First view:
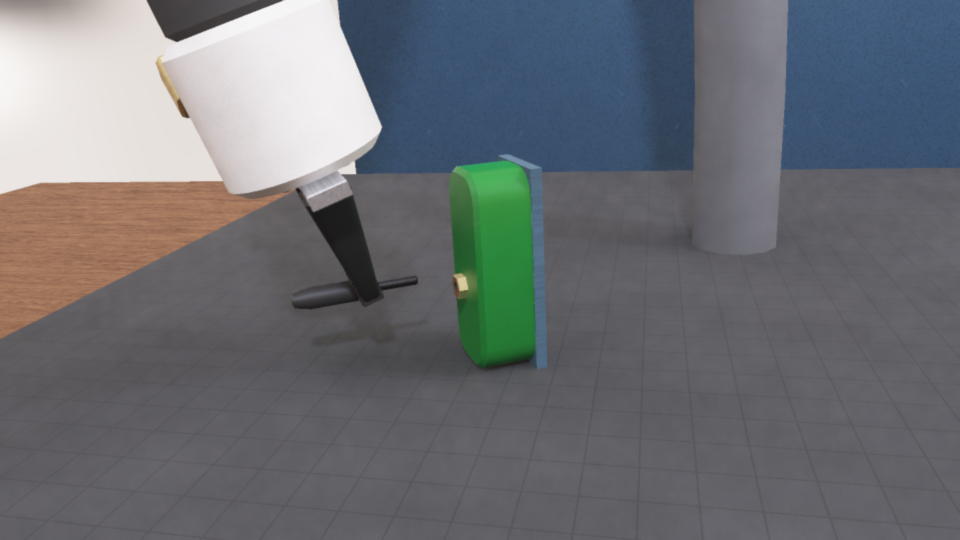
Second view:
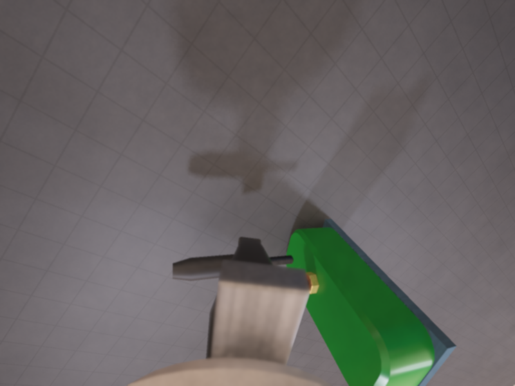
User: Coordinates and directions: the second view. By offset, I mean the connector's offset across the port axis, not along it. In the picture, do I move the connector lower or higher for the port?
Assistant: Move it lower in the picture.
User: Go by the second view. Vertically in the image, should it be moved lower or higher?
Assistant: Lower
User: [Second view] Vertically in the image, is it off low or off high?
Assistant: High
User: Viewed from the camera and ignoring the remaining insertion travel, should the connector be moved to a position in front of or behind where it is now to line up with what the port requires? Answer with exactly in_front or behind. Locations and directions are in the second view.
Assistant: behind
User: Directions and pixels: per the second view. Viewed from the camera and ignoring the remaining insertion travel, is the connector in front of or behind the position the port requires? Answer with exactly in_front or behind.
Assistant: in_front
